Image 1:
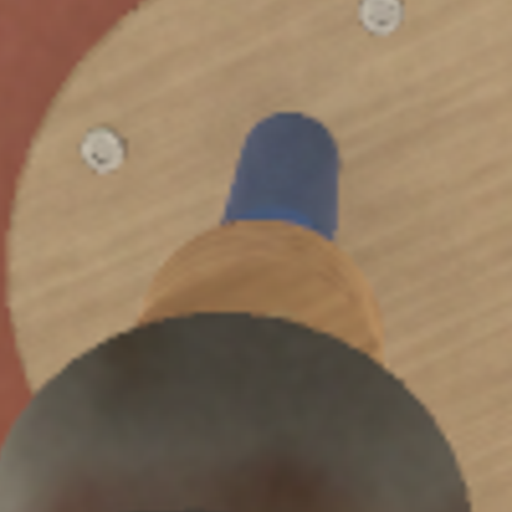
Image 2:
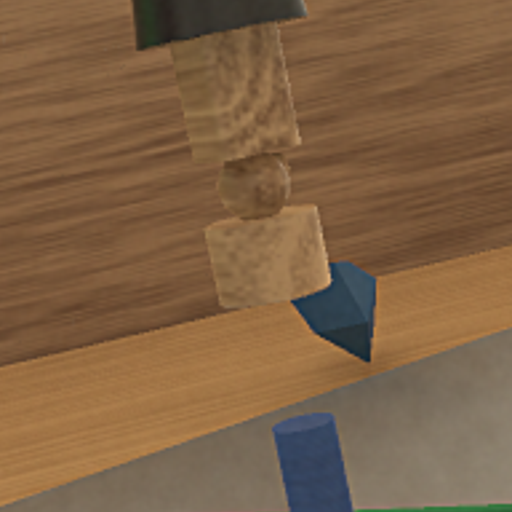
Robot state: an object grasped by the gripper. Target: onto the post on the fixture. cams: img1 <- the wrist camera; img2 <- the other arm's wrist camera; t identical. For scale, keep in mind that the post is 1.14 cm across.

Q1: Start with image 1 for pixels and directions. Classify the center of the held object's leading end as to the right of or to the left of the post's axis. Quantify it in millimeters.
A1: 0.0 mm

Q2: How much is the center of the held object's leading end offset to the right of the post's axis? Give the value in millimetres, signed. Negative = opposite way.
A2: 0.0

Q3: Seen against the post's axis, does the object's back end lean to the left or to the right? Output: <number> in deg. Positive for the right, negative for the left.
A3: 0.1

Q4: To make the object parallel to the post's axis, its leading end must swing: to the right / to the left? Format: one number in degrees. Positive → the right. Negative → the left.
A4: 0.1

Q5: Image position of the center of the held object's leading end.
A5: (261, 339)

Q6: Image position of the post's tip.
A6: (273, 267)

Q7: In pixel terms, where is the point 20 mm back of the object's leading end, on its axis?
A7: (249, 418)

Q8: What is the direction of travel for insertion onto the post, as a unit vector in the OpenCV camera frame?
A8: [0.00, -0.39, 0.92]

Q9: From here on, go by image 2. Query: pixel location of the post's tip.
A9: (303, 422)

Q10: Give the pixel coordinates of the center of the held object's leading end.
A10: (276, 294)

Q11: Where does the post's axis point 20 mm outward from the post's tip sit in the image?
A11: (280, 314)

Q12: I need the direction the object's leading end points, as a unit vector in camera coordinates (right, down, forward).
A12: [0.20, 0.95, 0.23]

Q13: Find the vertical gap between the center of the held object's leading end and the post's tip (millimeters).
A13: 23.6

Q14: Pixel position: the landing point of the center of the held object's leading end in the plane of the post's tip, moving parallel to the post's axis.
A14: (302, 422)

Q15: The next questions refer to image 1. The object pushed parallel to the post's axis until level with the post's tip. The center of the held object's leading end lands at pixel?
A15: (273, 266)

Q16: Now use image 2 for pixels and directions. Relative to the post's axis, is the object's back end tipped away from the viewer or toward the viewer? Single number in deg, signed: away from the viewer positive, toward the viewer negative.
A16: 0.1
